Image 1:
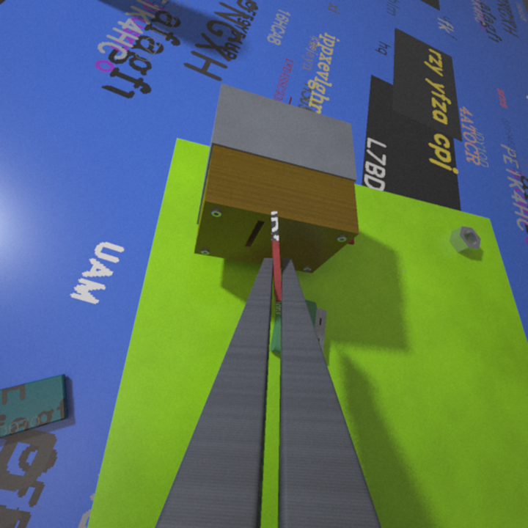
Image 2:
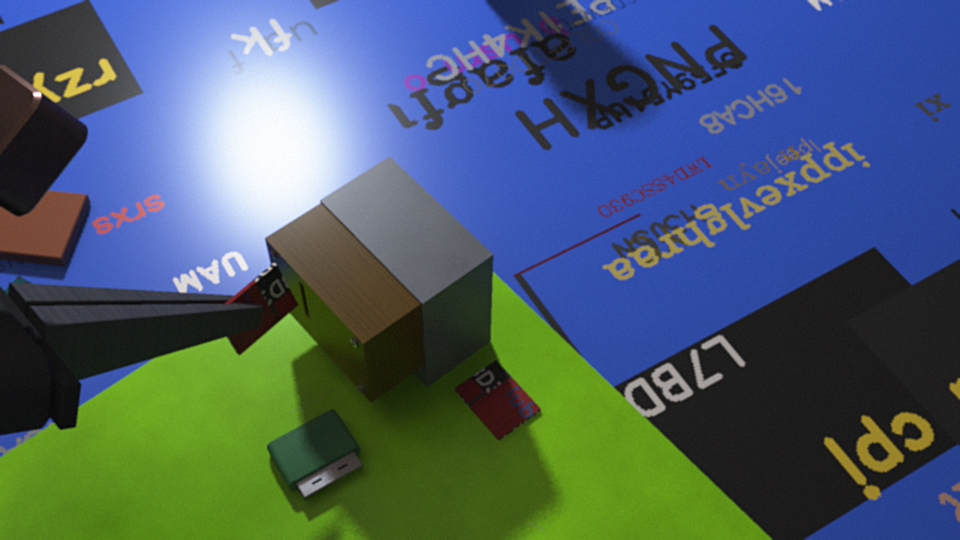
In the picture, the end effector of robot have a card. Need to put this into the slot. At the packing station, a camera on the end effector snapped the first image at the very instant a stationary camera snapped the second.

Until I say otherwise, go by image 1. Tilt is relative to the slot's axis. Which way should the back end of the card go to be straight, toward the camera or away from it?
Toward the camera, by 5°.
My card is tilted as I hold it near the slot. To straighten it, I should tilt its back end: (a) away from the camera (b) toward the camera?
b
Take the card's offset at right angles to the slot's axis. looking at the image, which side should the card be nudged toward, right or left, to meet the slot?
left
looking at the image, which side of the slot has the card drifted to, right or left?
right
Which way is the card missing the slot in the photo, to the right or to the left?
It's missing it to the right.
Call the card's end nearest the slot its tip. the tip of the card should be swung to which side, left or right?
right
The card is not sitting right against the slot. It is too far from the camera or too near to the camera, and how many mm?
Too near to the camera, by 20.7 mm.
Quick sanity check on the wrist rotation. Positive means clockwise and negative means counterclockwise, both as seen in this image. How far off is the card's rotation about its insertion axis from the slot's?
-18°
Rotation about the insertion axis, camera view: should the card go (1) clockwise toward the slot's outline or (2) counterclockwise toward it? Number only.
1
